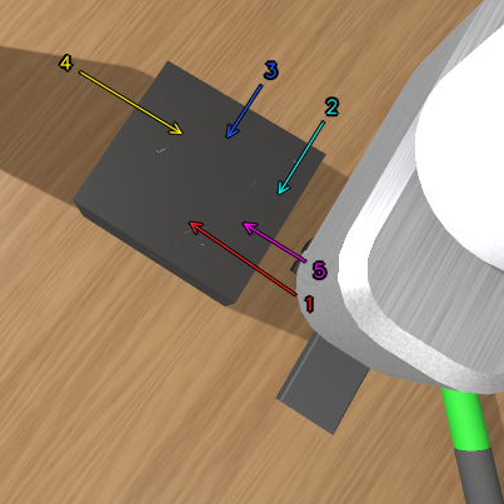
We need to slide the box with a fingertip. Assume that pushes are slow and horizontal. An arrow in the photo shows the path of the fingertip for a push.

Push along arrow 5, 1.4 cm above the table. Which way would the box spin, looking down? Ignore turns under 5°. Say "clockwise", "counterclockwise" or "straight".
straight
